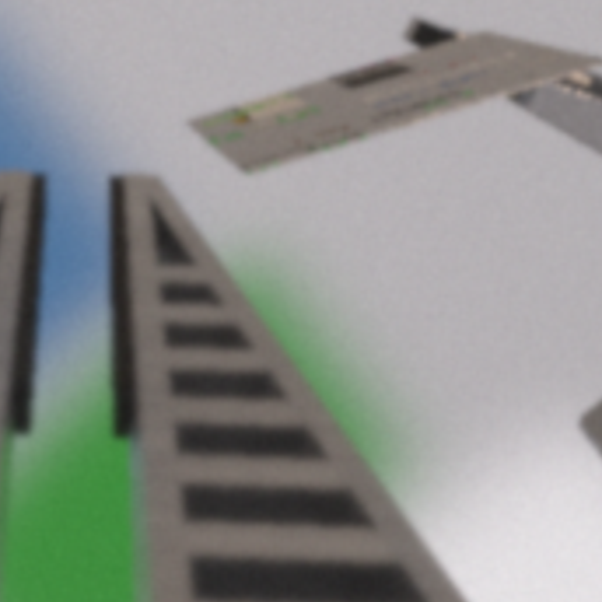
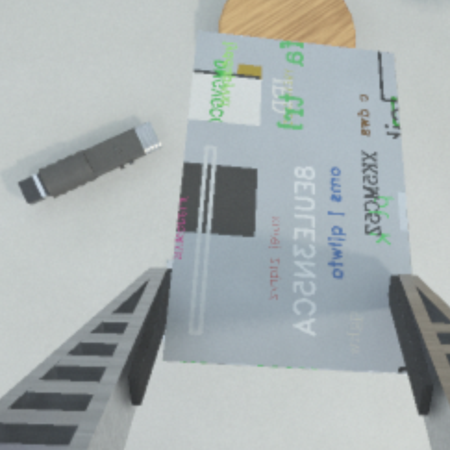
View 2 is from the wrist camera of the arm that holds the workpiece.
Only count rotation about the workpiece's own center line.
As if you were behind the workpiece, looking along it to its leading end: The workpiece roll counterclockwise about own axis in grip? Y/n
No

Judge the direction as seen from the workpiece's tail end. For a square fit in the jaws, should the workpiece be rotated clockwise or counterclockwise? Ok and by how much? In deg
Counterclockwise, 8°

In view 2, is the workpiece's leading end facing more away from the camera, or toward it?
Away

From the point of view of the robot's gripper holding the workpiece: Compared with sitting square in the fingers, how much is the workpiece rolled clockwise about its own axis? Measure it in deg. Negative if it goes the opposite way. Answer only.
8
